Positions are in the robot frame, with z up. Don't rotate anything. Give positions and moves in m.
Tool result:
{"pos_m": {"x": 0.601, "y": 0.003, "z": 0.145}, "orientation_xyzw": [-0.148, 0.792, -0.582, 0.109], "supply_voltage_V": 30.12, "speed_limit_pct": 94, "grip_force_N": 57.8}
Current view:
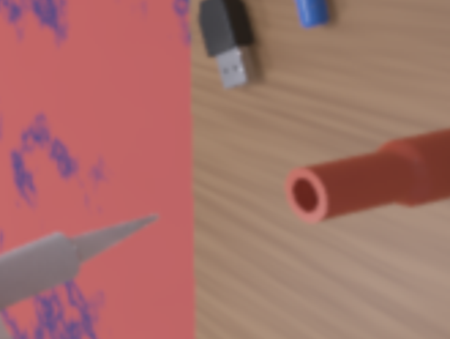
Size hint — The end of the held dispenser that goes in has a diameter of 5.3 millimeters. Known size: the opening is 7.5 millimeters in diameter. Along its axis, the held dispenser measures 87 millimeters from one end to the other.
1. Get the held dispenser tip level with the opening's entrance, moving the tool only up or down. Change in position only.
{"x": 0.000, "y": 0.000, "z": -0.039}

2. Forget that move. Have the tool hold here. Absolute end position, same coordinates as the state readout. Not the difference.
{"x": 0.601, "y": 0.003, "z": 0.145}
